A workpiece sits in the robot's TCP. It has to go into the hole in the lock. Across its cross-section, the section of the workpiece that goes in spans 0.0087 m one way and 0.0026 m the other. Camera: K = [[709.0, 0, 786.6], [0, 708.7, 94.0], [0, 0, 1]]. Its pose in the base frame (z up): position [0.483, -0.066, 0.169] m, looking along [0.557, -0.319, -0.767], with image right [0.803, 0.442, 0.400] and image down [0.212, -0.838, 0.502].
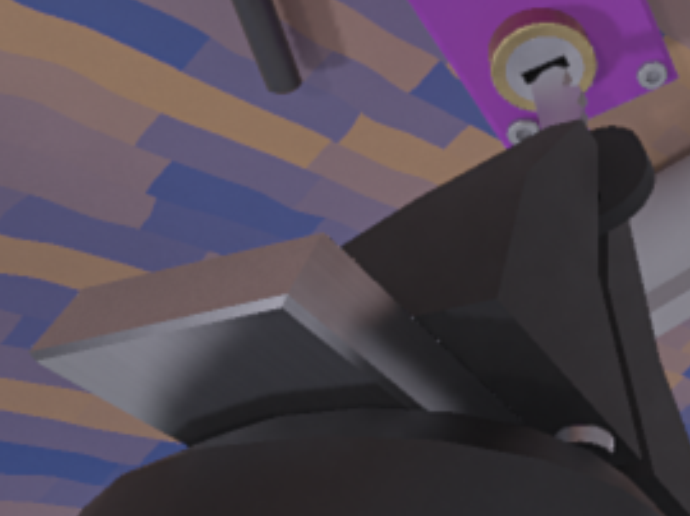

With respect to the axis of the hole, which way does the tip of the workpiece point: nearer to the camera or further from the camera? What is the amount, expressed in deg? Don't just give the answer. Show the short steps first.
If it were straight, the workpiece would be seen about 30° from end-on
It's seen about 30° from end-on
Its rear end leans 30 - 30 = 0°
Answer: 0°
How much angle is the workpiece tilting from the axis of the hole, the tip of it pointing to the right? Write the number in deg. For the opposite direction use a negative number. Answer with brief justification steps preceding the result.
Tip at (552, 74)
30 mm back along its center line: (579, 161)
If it were straight, that would be at (579, 161)
The difference has a component of 0.0 px to the right
At about 6.37 px/mm, that's 0.0 / 6.37 = 0.0 mm
Its rear end leans asin(0.0 / 30) = 0° that way
Answer: 0
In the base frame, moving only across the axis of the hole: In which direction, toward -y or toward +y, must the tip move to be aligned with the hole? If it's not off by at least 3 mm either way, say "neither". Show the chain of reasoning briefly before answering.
Move to the right ≈ -1.1 mm, along [0.84, 0.54, 0.00]
Move further from the camera ≈ -0.2 mm, along [0.54, -0.84, 0.00]
y: -1.1 × 0.54 + -0.2 × -0.84 = -0.4 mm
Answer: neither
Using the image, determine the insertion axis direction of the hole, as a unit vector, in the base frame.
[0.00, 0.00, -1.00]
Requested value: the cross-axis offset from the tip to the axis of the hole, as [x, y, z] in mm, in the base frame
[-1.0, -0.4, 0.0]
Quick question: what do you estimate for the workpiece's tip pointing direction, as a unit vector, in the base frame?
[0.00, 0.00, -1.00]
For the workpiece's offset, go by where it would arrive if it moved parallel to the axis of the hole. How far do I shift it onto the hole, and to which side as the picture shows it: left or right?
1.1 mm to the left
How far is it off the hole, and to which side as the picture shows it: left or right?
1.1 mm to the right
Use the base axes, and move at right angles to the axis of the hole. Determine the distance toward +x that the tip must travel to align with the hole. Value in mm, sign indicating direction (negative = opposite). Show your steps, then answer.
Move to the right ≈ -1.1 mm, along [0.84, 0.54, 0.00]
Move further from the camera ≈ -0.2 mm, along [0.54, -0.84, 0.00]
x: -1.1 × 0.84 + -0.2 × 0.54 = -1.0 mm
Answer: -1.0
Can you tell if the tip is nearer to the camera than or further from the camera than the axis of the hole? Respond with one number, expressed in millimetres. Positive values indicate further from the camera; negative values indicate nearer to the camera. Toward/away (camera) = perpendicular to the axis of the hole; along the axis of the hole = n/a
0.2
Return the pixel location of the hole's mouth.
(545, 69)
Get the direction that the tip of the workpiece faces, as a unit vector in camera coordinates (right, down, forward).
[-0.40, -0.50, 0.77]
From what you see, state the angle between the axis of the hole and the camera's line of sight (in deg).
29
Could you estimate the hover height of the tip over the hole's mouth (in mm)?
1.9
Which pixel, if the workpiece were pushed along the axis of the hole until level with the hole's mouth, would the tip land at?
(551, 69)
